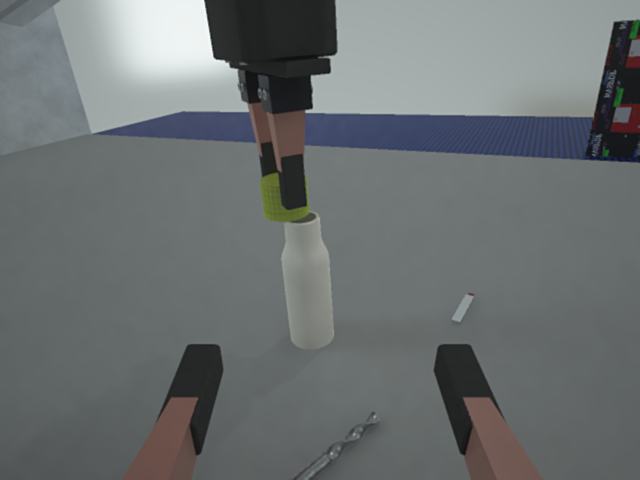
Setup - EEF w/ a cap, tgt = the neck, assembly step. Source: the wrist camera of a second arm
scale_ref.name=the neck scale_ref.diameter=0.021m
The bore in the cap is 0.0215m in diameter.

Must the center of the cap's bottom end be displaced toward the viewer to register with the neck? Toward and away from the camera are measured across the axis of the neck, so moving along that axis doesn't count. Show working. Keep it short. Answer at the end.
Lower end at (286,212), neck at (301,217)
Gap along the axis ≈ 0.2 mm
Pushed straight on, it lands at (286,213)
Its miss has a component of 5.6 px away from the viewer
Scale that way ≈ 0.65 px/mm
Offset = 5.6 / 0.65 = 8.6 mm
Final answer: Yes
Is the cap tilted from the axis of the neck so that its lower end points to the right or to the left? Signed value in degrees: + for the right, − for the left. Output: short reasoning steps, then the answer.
Lower end at (286,212)
10 mm back along its center line: (285,197)
If it were straight, that would be at (285,197)
The difference has a component of 0.0 px to the left
At about 1.71 px/mm, that's 0.0 / 1.71 = 0.0 mm
Its upper end leans asin(0.0 / 10) = 0° that way
Final answer: 0
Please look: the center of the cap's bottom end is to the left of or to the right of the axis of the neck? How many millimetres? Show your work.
Lower end at (286,212), neck at (301,217)
Gap along the axis ≈ 0.2 mm
Pushed straight on, it lands at (286,213)
Its miss has a component of 14.2 px to the left
Scale that way ≈ 1.71 px/mm
Offset = 14.2 / 1.71 = 8.3 mm
Final answer: 8.3 mm left
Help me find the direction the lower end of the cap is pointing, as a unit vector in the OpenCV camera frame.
[0.07, 0.90, 0.44]
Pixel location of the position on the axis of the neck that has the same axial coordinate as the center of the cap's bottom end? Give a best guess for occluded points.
(301,217)
